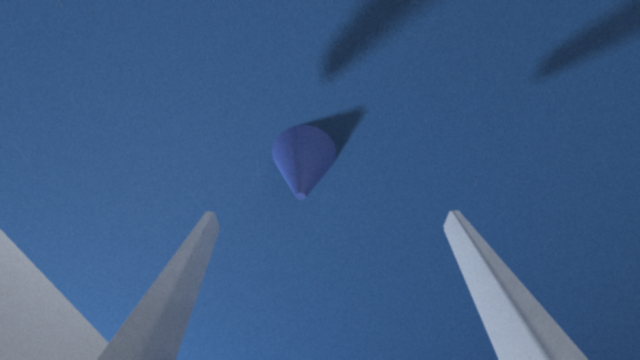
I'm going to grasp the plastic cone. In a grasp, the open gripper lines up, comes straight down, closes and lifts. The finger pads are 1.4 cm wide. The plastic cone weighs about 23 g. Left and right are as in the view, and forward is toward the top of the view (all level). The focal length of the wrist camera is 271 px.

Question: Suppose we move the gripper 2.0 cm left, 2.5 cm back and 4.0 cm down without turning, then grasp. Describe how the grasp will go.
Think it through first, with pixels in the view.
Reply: Open fingertips: (213, 201) and (381, 200)
Their height above the table: 2.8 cm
Way in: clear.
Between the pads: nothing. They close 0.1 cm to the side of it.
Answer: The fingers miss it, and close on air.
